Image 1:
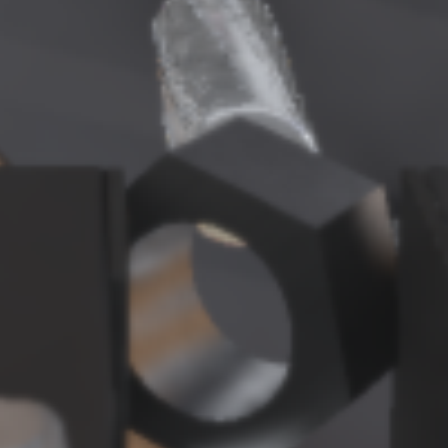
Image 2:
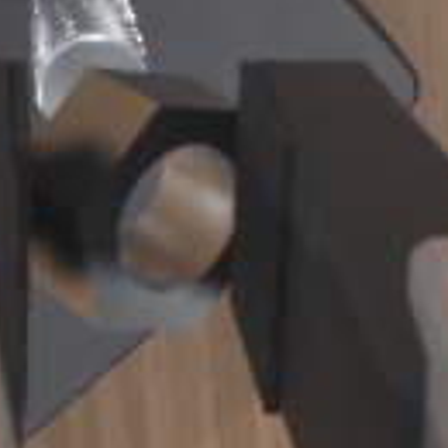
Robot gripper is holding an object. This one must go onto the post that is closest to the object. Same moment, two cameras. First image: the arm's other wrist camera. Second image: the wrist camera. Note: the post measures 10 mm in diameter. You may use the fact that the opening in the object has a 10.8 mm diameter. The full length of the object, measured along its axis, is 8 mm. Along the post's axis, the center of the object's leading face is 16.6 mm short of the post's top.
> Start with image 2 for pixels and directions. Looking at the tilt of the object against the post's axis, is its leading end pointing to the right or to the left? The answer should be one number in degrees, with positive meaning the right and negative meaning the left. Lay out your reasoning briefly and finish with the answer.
Leading end at (107, 174)
10 mm back along its center line: (193, 227)
If it were straight, that would be at (118, 234)
The difference has a component of 76.1 px to the right
At about 14.63 px/mm, that's 76.1 / 14.63 = 5.2 mm
Its rear end leans asin(5.2 / 10) = 31° that way, so its leading end points to the left
Answer: -31

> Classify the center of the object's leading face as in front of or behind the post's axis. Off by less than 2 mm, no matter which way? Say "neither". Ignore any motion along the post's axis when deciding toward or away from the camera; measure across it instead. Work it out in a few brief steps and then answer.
Image 2: leading end at (107, 174), post at (94, 90)
Image 1: leading end at (273, 273), post at (248, 178)
Let g be the gap along the axis, d the offset away from image 2's camera, and s the offset to the right in image 2
s ≈ -0.1 mm
In image 2 it looks 6.2 mm out along the axis: 0.36 g + 0.93 d = 6.2
In image 1 it looks 5.5 mm out along the axis: 0.35 g - 0.94 d - 0.05 s = 5.5
Solving: g = 16.5 mm, d = 0.3 mm
Answer: neither

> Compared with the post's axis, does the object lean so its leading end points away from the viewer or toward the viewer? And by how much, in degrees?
9° toward
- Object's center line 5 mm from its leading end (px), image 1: (231, 300)
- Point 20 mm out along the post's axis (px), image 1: (278, 302)
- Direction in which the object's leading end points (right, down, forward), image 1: [0.48, -0.12, 0.87]
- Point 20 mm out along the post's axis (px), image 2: (111, 189)
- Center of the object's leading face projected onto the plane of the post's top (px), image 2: (93, 93)
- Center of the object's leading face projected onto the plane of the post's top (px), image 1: (249, 173)
